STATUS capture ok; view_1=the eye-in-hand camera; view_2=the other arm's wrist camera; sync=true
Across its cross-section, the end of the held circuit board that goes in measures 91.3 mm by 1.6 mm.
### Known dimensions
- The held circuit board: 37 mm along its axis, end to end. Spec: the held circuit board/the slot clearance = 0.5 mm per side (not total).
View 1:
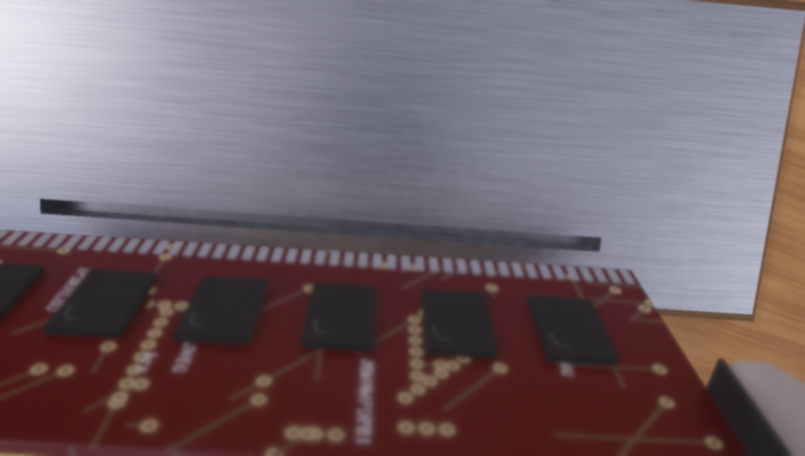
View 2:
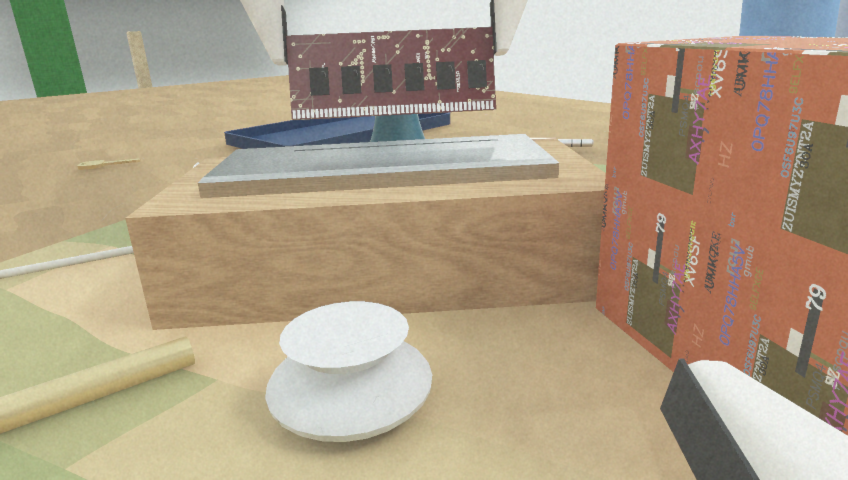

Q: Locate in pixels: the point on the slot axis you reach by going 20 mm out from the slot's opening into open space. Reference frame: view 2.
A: (394, 100)

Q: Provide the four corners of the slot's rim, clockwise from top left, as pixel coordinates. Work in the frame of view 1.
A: (49, 199), (593, 236), (591, 251), (49, 214)

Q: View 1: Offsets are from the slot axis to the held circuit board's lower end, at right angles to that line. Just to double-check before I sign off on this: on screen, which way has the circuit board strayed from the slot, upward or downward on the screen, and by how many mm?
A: Downward, 1.9 mm

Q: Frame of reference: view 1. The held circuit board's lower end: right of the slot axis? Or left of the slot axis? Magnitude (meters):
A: Left, 0.0001 m

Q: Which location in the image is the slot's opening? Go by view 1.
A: (327, 225)

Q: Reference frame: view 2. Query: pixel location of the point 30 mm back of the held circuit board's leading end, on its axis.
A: (390, 46)

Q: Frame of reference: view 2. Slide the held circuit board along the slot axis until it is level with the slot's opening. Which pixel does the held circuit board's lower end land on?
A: (396, 144)

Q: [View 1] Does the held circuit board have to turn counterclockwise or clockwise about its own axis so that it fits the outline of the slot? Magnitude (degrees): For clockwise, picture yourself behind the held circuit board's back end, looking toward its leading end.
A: Clockwise, 0.2°

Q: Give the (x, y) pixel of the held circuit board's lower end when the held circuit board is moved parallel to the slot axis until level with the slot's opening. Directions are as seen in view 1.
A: (326, 237)

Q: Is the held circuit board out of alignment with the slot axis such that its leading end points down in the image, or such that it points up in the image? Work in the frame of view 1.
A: Up

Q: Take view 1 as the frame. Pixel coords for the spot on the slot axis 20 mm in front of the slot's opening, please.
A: (315, 250)

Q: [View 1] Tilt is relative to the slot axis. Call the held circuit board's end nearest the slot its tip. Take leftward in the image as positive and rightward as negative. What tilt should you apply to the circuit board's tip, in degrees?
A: 1.5°

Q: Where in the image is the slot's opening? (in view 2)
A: (396, 145)

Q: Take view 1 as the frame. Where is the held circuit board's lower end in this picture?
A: (319, 254)

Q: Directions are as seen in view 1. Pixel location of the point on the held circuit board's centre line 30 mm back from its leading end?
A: (287, 406)

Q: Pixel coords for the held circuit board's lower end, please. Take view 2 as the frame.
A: (394, 114)

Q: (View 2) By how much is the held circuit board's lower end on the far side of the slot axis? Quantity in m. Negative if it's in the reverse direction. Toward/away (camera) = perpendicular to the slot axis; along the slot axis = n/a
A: 0.0019
